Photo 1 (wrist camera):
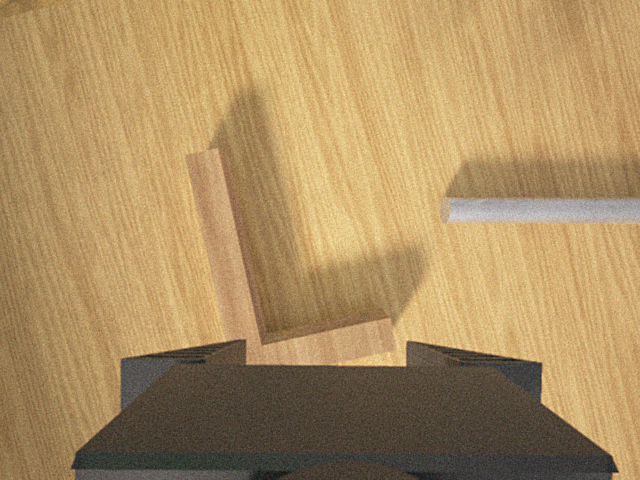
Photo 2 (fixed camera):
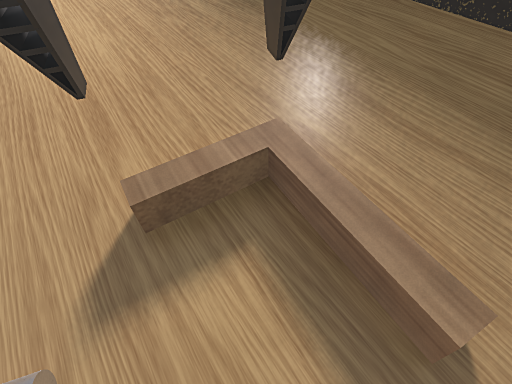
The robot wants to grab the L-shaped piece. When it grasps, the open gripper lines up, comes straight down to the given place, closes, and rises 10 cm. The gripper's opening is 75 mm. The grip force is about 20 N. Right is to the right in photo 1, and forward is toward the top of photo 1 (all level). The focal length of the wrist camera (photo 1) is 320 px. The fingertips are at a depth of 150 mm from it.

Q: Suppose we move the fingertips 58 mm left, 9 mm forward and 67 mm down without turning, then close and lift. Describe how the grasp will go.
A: The fingers miss it, and close on air.

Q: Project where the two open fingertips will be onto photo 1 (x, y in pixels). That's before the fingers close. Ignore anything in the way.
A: (182, 302) and (294, 304)

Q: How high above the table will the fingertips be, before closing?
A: 31 mm

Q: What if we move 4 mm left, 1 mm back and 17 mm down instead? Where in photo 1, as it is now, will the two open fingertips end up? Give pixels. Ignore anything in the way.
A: (246, 340) and (389, 341)

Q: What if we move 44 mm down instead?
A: (262, 324) and (385, 326)
